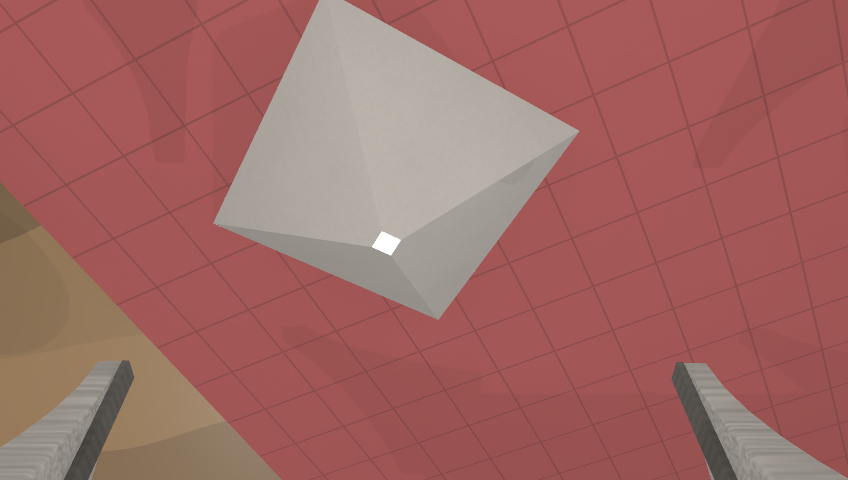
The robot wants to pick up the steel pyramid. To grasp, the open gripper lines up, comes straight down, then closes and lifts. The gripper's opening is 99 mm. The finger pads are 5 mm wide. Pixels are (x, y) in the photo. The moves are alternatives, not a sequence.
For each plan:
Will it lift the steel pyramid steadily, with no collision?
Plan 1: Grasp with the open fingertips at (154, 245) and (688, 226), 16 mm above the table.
No
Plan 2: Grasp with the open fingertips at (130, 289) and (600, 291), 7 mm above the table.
No
